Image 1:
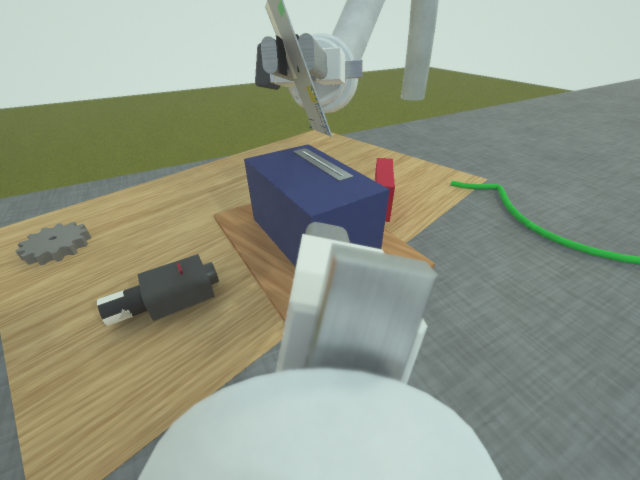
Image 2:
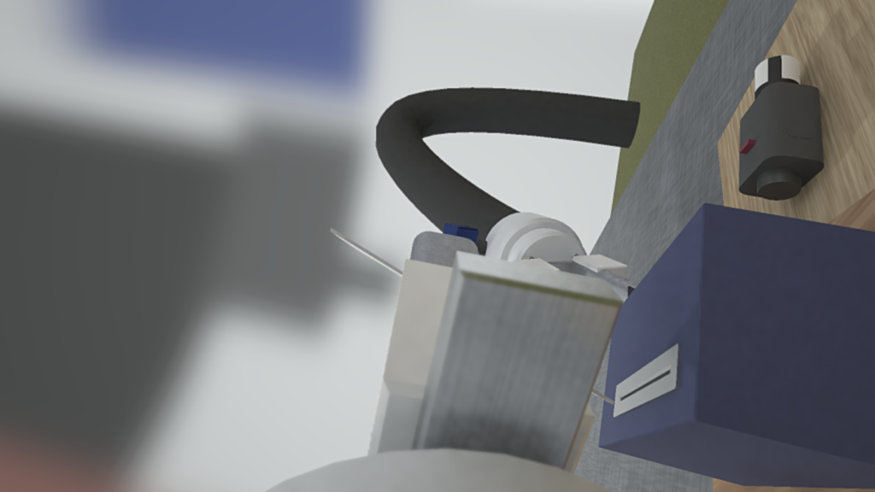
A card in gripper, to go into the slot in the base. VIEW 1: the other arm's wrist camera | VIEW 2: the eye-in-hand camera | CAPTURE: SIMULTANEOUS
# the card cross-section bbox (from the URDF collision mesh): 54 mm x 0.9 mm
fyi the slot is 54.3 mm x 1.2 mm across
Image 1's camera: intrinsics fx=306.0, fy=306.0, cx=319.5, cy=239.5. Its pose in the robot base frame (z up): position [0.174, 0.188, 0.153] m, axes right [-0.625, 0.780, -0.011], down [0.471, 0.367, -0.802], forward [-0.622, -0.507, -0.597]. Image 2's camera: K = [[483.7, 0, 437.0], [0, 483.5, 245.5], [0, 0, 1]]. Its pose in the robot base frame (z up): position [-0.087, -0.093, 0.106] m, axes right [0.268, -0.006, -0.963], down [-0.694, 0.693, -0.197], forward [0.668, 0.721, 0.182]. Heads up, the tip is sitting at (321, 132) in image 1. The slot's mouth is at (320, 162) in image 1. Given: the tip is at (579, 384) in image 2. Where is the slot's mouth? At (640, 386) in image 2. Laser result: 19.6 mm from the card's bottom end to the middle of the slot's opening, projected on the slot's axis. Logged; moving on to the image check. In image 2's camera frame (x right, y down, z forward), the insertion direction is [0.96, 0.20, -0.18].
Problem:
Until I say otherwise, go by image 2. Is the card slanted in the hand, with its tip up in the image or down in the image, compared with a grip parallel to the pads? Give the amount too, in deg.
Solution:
Down, 18°
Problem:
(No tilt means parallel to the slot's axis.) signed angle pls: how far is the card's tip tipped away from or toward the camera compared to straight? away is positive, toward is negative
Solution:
+13°
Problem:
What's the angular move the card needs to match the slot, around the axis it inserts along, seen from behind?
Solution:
16 degrees counterclockwise
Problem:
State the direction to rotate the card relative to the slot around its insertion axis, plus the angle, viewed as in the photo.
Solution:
counterclockwise, 16°
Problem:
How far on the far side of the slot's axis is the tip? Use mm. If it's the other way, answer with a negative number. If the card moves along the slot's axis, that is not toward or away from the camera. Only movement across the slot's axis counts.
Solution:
-7.4
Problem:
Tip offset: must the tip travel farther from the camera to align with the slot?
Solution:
Yes
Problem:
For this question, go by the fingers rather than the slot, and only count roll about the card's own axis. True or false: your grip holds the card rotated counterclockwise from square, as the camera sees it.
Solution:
True
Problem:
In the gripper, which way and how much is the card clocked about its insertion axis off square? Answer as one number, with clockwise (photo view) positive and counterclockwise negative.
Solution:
-24°
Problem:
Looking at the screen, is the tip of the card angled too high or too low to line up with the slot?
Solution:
Too low
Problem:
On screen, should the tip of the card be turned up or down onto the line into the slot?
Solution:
up
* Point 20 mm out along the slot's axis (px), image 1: (320, 135)
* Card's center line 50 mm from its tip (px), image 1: (293, 59)
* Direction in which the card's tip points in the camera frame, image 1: [0.37, 0.80, 0.48]
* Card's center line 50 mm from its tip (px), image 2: (443, 300)
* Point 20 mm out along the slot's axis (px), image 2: (577, 371)
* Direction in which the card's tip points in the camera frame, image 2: [0.85, 0.52, -0.02]
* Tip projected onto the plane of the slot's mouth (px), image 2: (644, 399)
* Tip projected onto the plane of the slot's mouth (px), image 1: (321, 158)
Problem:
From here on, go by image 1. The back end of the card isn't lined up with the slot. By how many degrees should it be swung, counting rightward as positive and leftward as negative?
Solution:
+21°
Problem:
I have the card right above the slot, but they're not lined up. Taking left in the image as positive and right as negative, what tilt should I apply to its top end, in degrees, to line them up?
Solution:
-21°
